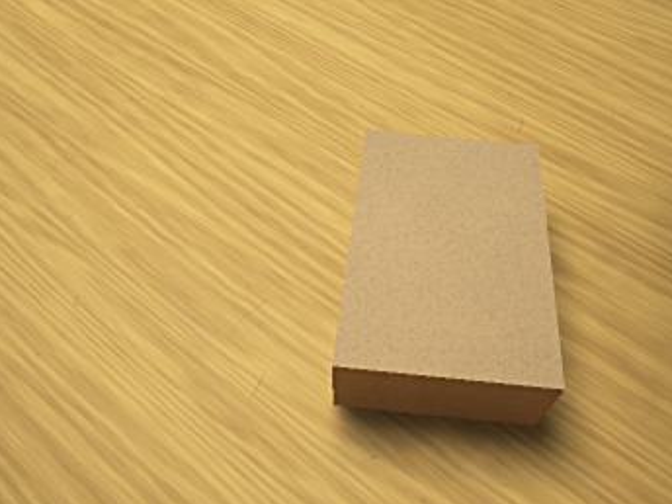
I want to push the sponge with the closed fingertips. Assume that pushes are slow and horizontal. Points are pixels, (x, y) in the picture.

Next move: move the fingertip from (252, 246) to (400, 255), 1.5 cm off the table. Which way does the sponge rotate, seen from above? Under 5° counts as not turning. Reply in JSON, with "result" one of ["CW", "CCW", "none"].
{"result": "none"}
